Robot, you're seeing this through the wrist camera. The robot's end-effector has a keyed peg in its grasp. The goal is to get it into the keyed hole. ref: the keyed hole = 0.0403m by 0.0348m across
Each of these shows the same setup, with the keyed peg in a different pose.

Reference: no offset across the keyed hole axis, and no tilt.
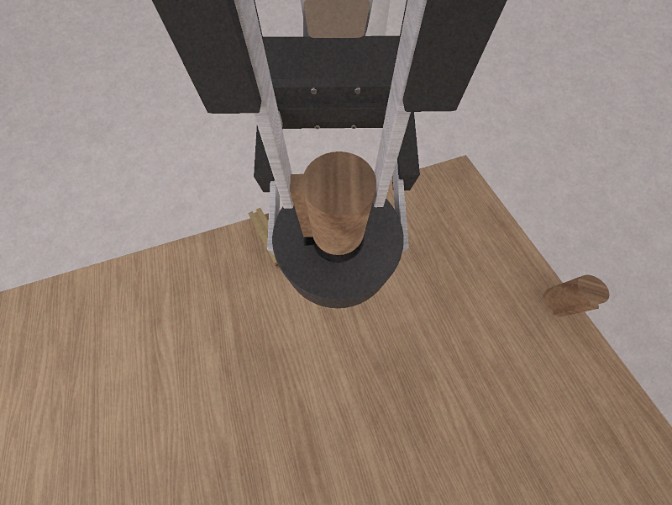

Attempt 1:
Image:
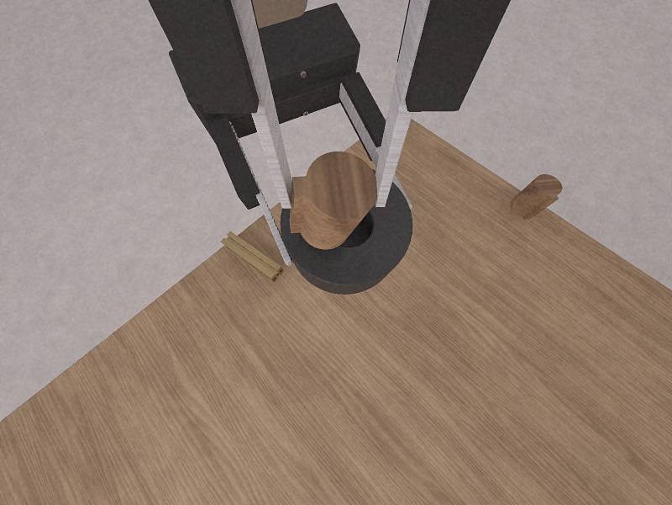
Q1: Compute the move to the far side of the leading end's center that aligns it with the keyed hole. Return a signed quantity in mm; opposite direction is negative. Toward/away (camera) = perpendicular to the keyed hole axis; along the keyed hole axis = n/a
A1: 6
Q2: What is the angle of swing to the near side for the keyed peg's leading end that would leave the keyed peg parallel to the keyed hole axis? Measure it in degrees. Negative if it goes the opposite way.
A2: 3
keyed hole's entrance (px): (348, 222)

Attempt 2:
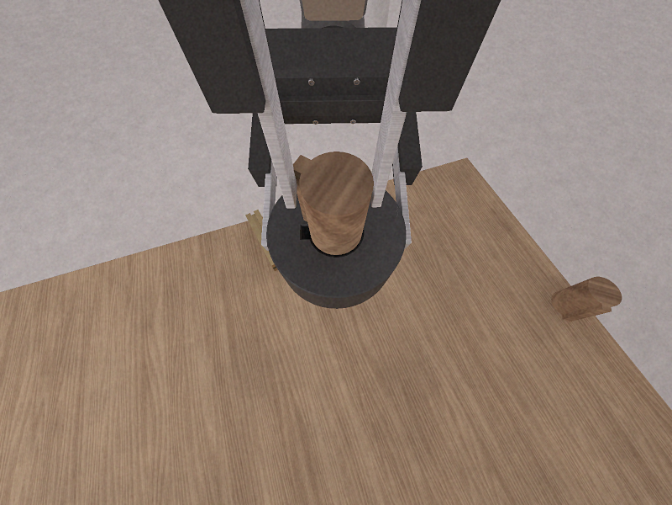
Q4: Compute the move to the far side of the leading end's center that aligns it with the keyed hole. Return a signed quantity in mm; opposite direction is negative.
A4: 0
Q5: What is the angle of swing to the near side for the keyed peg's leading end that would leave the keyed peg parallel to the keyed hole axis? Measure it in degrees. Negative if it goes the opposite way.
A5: 2
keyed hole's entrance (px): (336, 231)
